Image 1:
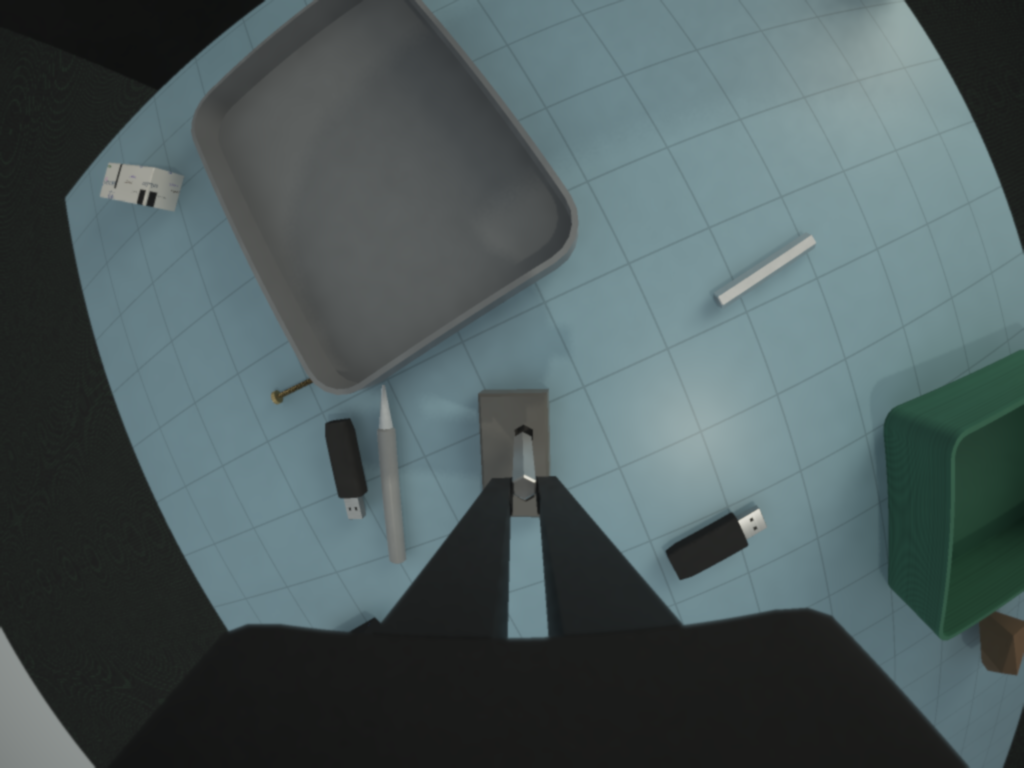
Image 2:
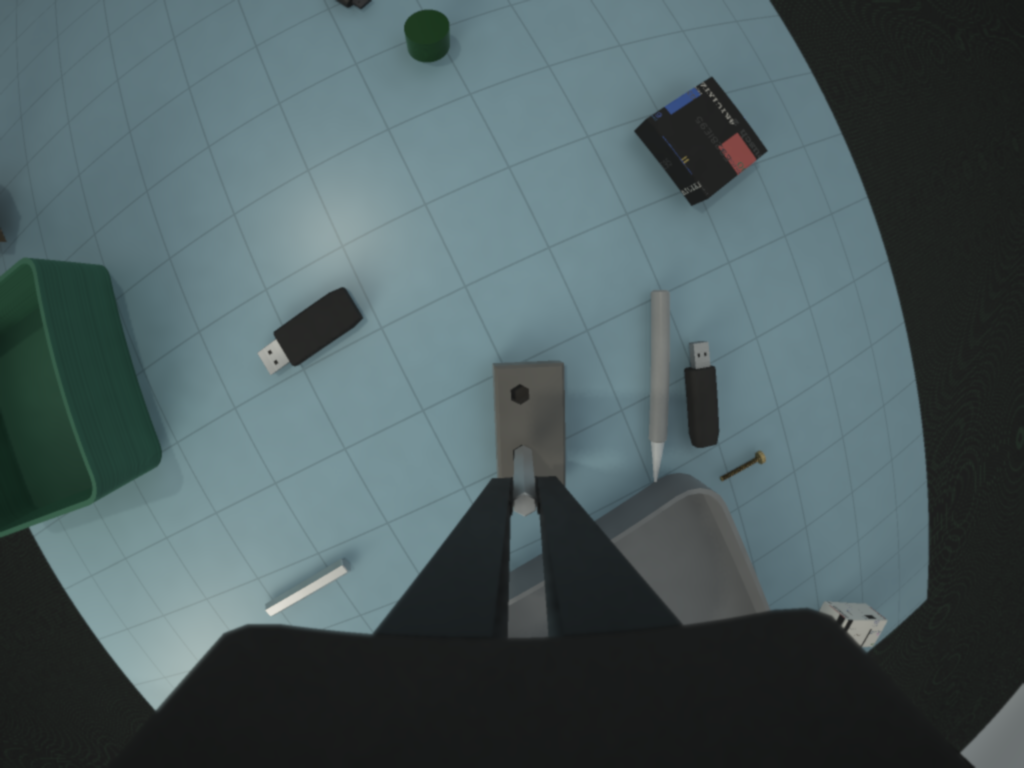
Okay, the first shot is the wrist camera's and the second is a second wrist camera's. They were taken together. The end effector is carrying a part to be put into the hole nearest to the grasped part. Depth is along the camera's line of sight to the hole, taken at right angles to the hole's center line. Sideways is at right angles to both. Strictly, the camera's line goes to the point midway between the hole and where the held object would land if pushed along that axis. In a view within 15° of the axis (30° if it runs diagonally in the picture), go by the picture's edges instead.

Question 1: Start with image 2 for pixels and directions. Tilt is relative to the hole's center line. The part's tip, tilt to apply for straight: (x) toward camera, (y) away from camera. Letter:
x

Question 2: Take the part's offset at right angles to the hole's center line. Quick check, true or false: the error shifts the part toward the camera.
True

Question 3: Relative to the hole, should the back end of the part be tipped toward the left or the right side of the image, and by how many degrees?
Toward the right side, 6 degrees

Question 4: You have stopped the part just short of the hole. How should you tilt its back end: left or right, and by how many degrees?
Right, 6°

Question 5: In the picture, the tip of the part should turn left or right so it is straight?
left
